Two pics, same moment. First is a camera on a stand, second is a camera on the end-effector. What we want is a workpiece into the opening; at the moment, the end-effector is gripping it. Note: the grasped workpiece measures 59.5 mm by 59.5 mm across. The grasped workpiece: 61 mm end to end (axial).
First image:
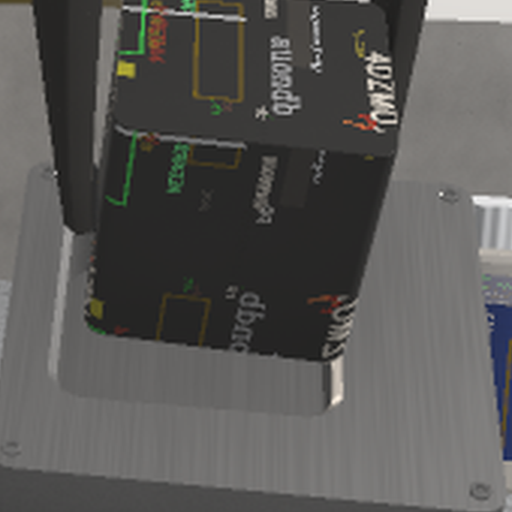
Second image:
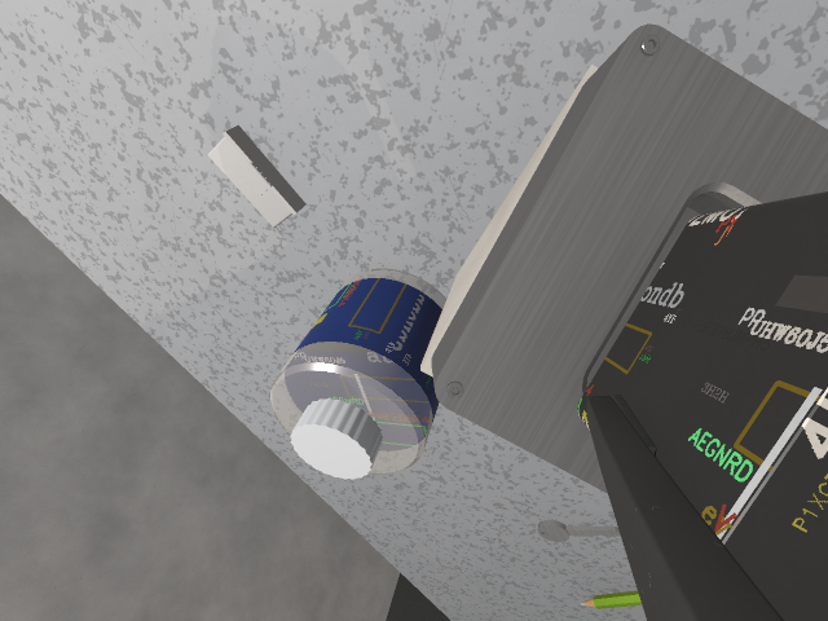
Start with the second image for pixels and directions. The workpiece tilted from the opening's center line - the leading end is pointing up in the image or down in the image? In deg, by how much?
up, 2 degrees
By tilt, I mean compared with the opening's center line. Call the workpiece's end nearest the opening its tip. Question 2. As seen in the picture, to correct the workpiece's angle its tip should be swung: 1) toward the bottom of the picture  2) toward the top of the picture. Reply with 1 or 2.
1
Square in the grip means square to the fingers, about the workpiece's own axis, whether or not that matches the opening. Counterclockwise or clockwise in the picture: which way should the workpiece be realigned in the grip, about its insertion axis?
counterclockwise
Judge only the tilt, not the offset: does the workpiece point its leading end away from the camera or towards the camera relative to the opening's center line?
away
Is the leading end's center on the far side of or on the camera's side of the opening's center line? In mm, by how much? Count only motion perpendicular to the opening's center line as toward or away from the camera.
camera's side, 4.8 mm
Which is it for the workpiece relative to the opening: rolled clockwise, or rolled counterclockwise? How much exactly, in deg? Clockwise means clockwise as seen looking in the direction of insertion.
0 degrees
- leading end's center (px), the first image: (212, 266)
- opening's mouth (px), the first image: (195, 305)
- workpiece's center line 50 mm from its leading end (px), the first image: (245, 102)
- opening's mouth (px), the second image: (744, 348)
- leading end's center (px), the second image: (737, 371)
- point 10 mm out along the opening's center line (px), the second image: (774, 356)
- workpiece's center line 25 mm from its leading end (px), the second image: (816, 403)
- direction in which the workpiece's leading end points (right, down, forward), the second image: [0.07, -0.10, 0.99]
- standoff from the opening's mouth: 6.8 mm
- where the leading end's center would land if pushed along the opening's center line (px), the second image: (718, 365)
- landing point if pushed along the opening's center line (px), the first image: (211, 286)
